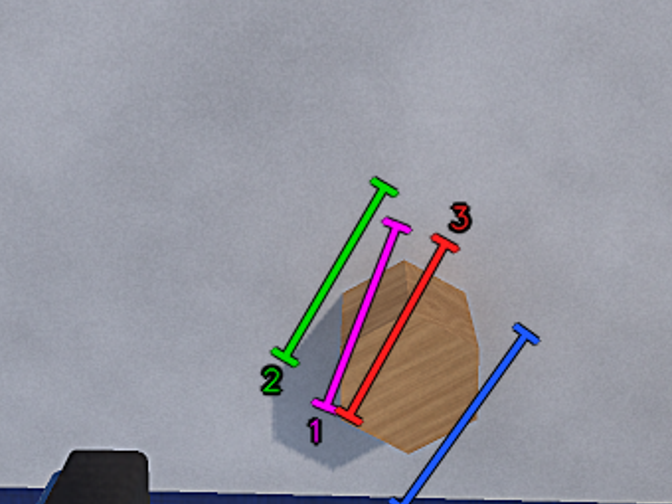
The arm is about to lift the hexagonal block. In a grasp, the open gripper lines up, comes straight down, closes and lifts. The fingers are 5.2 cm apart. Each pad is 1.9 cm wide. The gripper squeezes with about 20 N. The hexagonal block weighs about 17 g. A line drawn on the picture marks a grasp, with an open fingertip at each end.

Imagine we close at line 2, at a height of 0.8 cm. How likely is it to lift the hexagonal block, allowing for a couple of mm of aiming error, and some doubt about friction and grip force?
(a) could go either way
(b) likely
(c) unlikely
c
